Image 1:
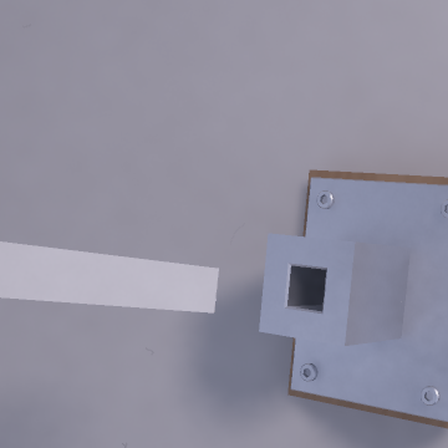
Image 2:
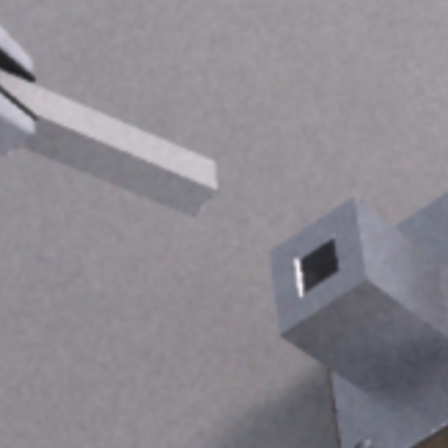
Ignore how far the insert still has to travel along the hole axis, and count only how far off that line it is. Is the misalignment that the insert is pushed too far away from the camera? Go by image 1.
Yes

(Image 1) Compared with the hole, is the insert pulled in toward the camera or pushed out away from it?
Pushed out

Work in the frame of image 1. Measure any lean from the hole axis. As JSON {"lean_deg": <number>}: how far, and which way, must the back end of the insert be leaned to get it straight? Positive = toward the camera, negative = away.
{"lean_deg": 15}

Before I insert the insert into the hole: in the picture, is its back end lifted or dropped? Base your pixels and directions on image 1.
Lifted

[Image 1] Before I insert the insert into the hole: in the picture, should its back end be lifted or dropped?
Dropped
